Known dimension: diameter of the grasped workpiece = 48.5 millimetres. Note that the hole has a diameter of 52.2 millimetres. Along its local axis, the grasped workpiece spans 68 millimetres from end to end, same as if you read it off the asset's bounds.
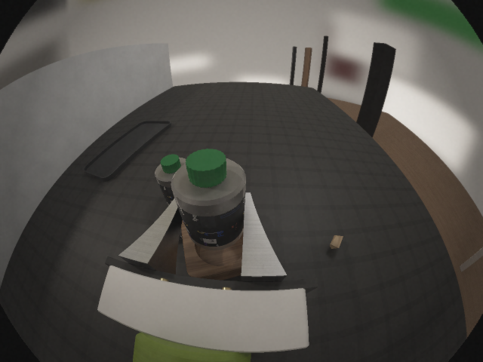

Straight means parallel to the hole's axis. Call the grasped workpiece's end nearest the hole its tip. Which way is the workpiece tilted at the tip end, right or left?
Left
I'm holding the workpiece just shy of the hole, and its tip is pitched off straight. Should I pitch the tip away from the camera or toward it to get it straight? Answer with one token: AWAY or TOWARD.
AWAY
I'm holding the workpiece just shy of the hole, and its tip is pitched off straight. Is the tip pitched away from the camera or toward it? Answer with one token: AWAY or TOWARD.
TOWARD
